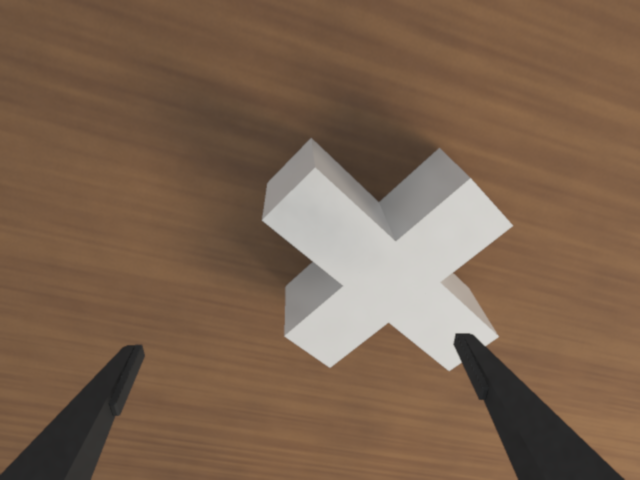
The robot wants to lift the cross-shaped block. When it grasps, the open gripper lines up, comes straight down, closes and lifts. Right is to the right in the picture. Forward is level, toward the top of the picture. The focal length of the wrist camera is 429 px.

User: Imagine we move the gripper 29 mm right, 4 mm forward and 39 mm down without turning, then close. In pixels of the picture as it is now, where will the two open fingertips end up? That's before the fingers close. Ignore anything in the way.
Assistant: (261, 258) and (499, 252)

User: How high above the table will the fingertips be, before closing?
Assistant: 11 mm

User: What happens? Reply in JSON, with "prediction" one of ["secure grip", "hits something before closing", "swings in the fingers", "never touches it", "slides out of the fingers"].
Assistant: {"prediction": "secure grip"}
